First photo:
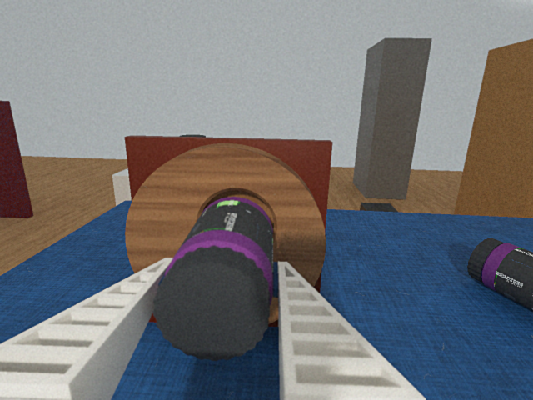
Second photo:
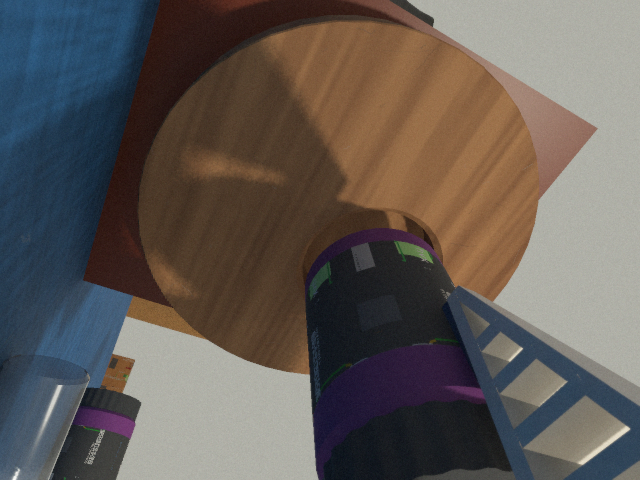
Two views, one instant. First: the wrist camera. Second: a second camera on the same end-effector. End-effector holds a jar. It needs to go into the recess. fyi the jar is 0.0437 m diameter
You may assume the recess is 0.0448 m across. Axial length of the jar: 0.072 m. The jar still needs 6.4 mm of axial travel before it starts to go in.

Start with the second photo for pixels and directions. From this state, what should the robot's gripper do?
It's lined up and straight, so push it straight in.
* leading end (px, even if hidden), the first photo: [235, 231]
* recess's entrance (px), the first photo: [236, 226]
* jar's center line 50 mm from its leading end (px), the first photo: [221, 280]
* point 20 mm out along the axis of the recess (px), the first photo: [232, 241]
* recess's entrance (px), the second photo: [370, 273]
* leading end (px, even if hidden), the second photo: [373, 284]
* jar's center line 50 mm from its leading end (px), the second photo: [414, 425]
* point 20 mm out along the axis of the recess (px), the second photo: [382, 313]
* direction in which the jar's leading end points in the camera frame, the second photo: [-0.07, -0.52, 0.85]
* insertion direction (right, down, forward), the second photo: [-0.07, -0.52, 0.85]
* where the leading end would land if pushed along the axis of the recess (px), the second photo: [369, 272]
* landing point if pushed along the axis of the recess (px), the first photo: [236, 227]
